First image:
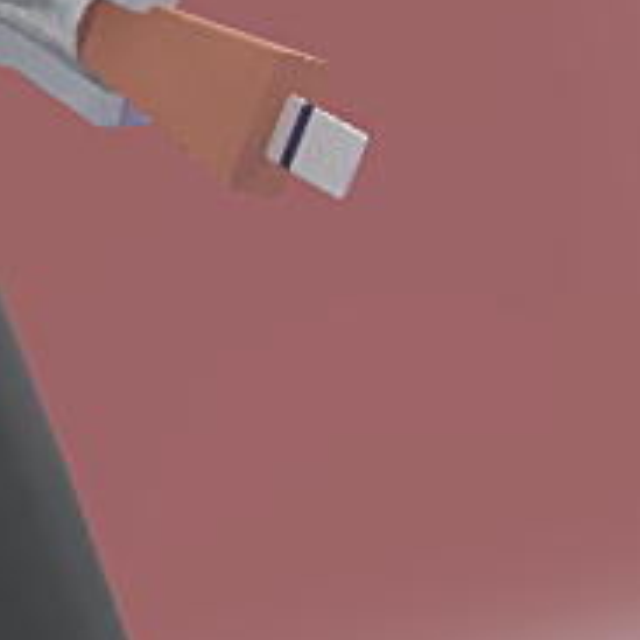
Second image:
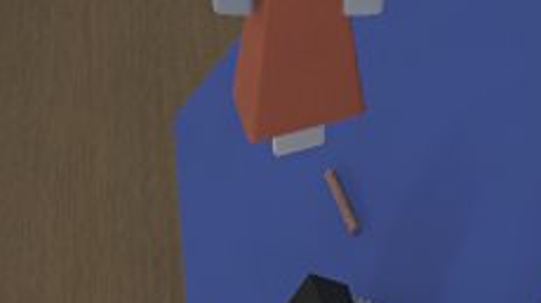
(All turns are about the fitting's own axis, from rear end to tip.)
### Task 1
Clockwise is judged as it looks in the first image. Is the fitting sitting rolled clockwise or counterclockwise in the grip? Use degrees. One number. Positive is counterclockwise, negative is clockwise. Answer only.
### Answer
-17
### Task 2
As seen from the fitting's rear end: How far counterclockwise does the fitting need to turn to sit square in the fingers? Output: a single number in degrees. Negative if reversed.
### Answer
-17
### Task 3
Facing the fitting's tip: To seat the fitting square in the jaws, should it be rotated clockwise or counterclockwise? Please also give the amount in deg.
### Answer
17 deg counterclockwise
